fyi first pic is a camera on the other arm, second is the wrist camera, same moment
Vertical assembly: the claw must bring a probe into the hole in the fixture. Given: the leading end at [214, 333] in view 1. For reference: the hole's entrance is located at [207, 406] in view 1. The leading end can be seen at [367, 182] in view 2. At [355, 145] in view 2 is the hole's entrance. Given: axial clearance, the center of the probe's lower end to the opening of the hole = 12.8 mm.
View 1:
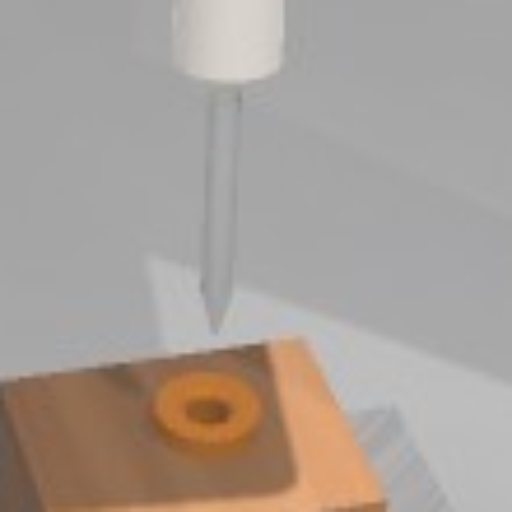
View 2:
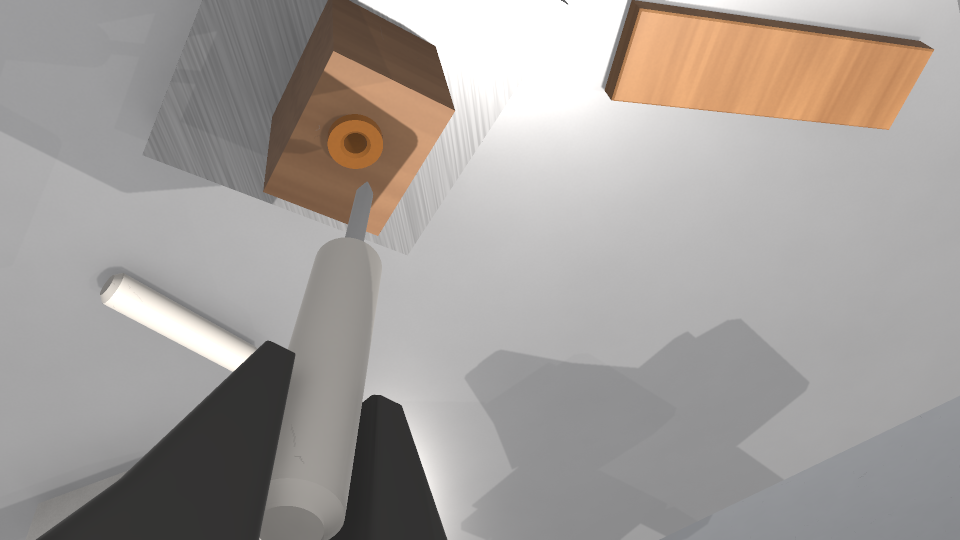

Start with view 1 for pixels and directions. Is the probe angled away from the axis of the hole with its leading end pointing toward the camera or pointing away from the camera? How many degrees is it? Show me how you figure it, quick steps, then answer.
If it were straight, the probe would be seen about 51° from end-on
It's seen about 61° from end-on
Its tail end leans 61 - 51 = 10° away from the camera, so its leading end points toward the camera
Final answer: toward, 10 degrees
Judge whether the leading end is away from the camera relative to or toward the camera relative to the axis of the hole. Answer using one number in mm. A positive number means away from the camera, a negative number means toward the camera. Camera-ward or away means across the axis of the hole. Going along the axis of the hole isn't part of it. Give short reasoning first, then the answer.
View 1: leading end at [214, 333], hole at [207, 406]
View 2: leading end at [367, 182], hole at [355, 145]
Let g be the gap along the axis, d the offset away from view 1's camera, and s the offset to the right in view 1
s ≈ 0.1 mm
In view 1 it looks 8.0 mm out along the axis: 0.76 g + 0.65 d = 8.0
In view 2 it looks 7.8 mm out along the axis: 0.48 g - 0.67 d - 0.57 s = 7.8
Solving: g = 12.7 mm, d = -2.6 mm
Final answer: -2.6
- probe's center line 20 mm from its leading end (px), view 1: [221, 170]
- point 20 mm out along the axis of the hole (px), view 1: [219, 267]
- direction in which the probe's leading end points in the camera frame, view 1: [-0.01, 0.90, 0.44]
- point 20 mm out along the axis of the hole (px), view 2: [358, 193]
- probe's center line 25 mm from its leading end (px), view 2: [353, 243]
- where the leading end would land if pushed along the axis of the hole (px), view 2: [364, 152]
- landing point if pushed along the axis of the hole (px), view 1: [207, 421]
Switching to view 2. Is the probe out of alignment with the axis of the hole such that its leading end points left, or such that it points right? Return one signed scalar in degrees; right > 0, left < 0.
8
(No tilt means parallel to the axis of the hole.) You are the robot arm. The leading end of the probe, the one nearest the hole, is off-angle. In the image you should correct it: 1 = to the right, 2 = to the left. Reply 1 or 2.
2
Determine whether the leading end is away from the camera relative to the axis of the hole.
yes
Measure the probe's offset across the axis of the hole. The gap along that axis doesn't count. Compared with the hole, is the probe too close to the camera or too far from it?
Too far
